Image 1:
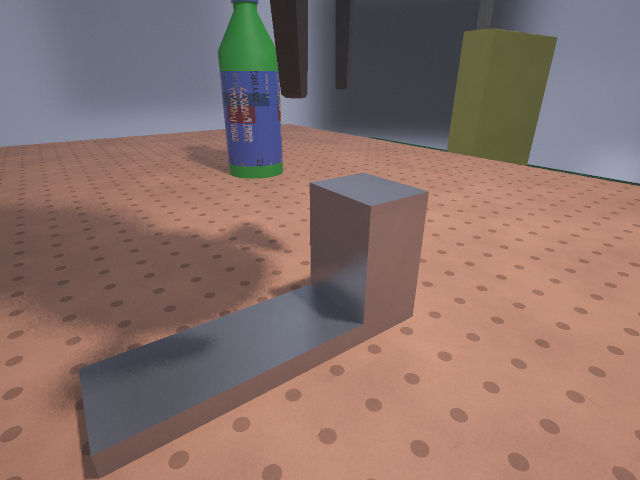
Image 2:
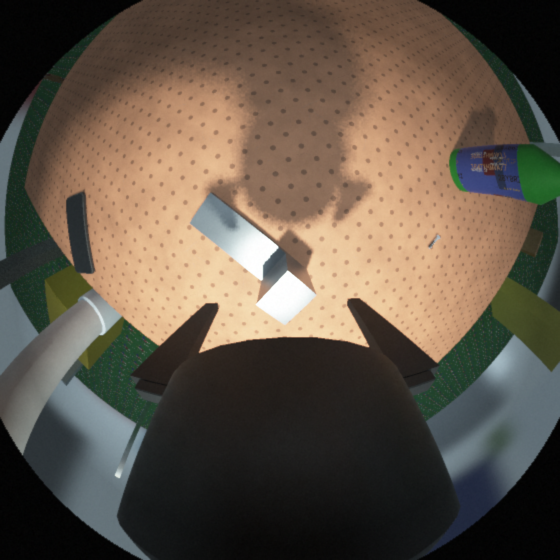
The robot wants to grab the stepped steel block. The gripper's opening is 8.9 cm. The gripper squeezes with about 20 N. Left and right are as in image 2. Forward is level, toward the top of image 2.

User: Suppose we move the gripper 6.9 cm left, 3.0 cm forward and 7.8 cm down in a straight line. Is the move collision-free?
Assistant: Yes
